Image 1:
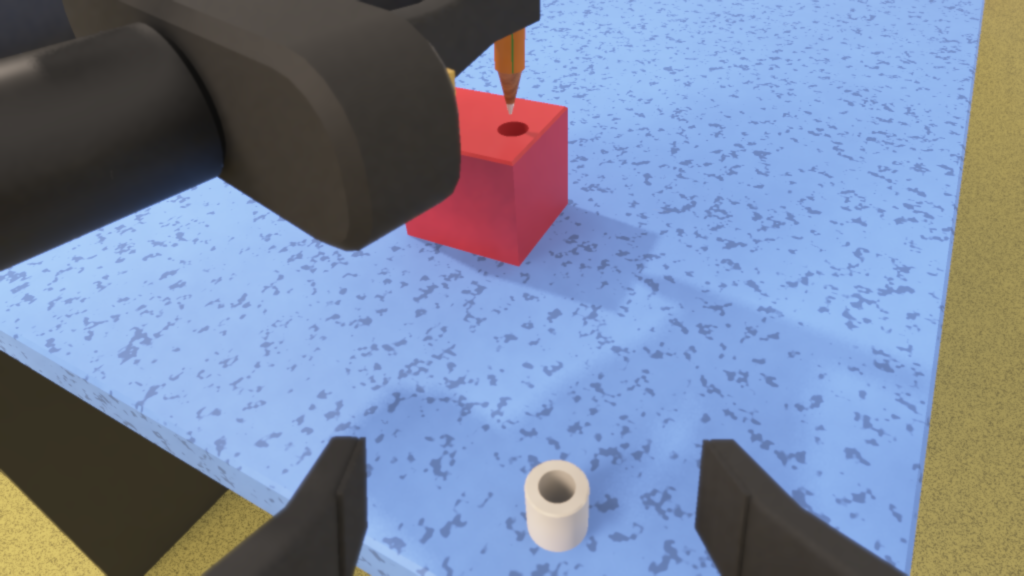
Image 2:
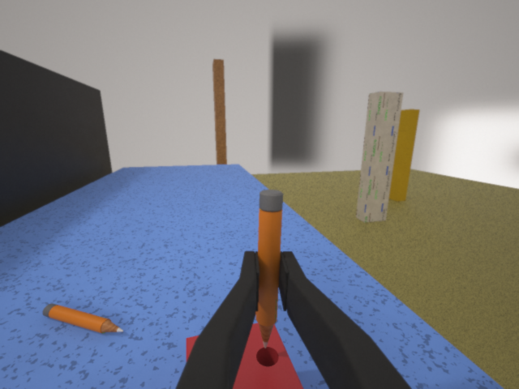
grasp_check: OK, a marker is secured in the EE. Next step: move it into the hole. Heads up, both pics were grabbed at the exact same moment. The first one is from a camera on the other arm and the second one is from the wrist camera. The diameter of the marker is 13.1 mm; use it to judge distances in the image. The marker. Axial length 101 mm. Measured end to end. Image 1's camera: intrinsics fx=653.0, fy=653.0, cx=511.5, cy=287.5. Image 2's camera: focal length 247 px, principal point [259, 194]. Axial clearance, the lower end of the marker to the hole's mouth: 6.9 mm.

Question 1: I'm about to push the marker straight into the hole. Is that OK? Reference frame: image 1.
Not yet. Swing the marker's upper end 3° left, pivoting on its leading end. Move the marker 0.8 mm right and 1.2 mm closer to the camera. Then slide it straight in.
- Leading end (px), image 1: [510, 113]
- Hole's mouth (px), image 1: [512, 128]
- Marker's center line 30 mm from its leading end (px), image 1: [509, 46]
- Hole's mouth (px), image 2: [267, 356]
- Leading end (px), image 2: [265, 347]
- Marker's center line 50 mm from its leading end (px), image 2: [268, 275]
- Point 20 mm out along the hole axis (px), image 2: [267, 330]
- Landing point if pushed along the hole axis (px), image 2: [265, 355]
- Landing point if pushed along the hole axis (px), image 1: [511, 127]
